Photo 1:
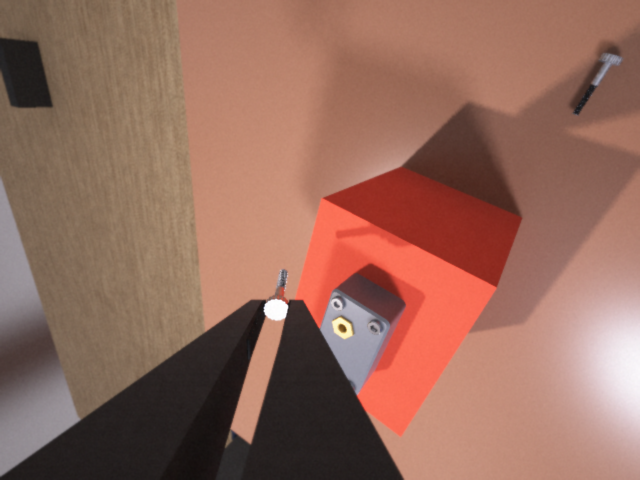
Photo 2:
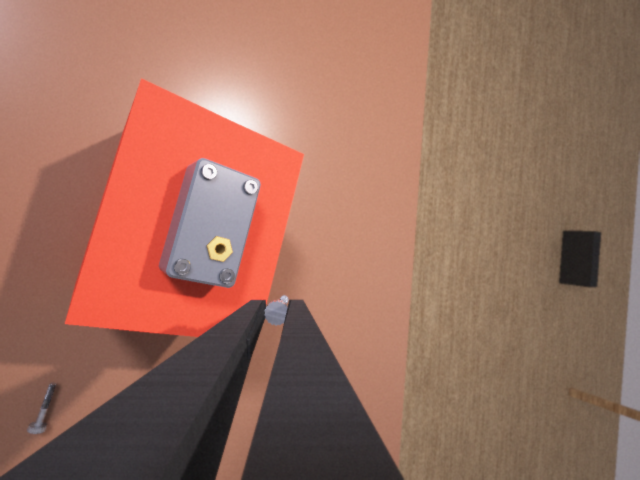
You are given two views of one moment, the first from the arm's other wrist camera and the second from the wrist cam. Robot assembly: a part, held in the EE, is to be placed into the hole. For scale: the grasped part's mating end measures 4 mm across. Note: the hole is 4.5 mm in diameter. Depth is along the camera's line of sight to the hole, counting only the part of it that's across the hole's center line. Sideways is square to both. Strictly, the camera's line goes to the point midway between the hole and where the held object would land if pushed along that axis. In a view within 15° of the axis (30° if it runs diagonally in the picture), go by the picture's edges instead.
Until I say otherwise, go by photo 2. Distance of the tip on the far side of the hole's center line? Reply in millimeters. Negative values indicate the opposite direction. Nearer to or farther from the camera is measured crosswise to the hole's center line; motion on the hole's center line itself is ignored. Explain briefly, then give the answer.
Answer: Photo 2: tip at (284, 299), hole at (220, 249)
Photo 1: tip at (283, 272), hole at (342, 328)
Let g be the gap along the axis, d the offset away from photo 2's camera, and s the offset downward in photo 2
s ≈ 12.7 mm
In photo 2 it looks 33.7 mm out along the axis: 0.31 g + 0.94 d - 0.12 s = 33.7
In photo 1 it looks 1.6 mm out along the axis: 0.71 g + 0.14 d - 0.69 s = 1.6
Solving: g = 7.7 mm, d = 34.9 mm
=> 34.9
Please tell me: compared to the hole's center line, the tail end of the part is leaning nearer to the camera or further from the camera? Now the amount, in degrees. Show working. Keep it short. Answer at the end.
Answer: Tip at (284, 299)
20 mm back along its center line: (279, 308)
If it were straight, that would be at (306, 308)
The difference has a component of 21.2 px nearer to the camera
At about 2.02 px/mm, that's 21.2 / 2.02 = 10.5 mm
Its tail end leans asin(10.5 / 20) = 32° that way, so its tip points further from the camera
=> 32 deg nearer
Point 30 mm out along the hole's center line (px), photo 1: (304, 366)
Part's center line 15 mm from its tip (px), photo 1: (280, 290)
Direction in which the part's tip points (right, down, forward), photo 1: [0.00, -0.41, 0.91]
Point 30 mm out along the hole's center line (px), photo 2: (245, 254)
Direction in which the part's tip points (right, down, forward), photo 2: [0.00, -0.01, 1.00]
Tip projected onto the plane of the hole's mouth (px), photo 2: (277, 296)
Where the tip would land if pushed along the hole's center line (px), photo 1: (293, 266)
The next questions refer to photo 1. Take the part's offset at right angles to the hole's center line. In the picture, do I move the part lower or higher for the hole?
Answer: Move it lower in the picture.
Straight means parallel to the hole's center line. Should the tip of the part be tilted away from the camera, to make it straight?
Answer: No
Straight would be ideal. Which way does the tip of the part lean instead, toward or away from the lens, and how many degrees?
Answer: Away from the lens, 22°
